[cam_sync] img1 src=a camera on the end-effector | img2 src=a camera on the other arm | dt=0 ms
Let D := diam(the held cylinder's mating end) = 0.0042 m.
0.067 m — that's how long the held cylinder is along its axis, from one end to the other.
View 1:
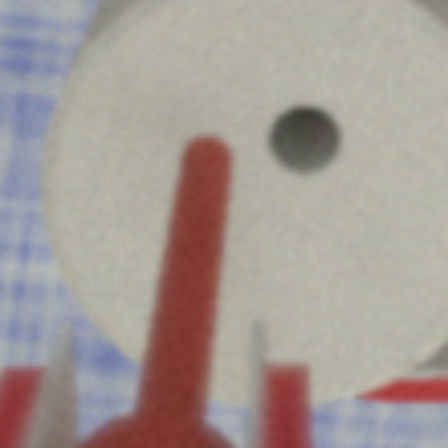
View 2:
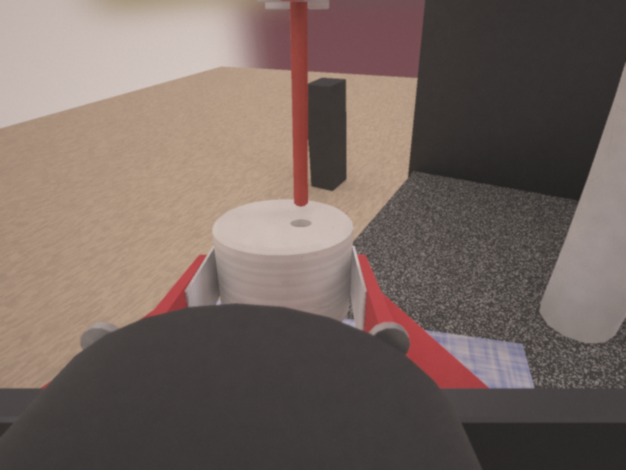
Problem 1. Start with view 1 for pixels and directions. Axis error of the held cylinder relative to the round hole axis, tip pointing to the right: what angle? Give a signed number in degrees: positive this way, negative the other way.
0
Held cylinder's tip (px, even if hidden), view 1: (207, 157)
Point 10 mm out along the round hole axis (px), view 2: (300, 188)
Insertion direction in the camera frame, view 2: [0.00, 0.91, 0.40]
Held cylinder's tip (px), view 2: (300, 205)
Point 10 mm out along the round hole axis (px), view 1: (305, 179)
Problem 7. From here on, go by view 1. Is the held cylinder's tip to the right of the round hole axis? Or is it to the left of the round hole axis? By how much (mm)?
7.8 mm left
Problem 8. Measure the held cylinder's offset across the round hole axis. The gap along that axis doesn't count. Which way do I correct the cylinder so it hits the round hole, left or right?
right
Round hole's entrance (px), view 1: (305, 139)
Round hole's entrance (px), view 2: (300, 223)
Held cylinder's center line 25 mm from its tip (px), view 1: (190, 272)
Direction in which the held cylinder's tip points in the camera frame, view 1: [0.01, -0.38, 0.93]
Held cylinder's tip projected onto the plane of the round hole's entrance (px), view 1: (209, 147)
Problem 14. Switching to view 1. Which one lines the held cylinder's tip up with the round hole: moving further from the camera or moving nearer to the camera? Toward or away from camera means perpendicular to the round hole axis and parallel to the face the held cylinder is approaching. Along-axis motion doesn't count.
Nearer
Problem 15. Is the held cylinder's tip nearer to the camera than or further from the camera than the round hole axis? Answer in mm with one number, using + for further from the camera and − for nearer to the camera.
1.3
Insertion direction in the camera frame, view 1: [0.01, -0.38, 0.93]
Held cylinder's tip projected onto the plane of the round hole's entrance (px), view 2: (301, 213)
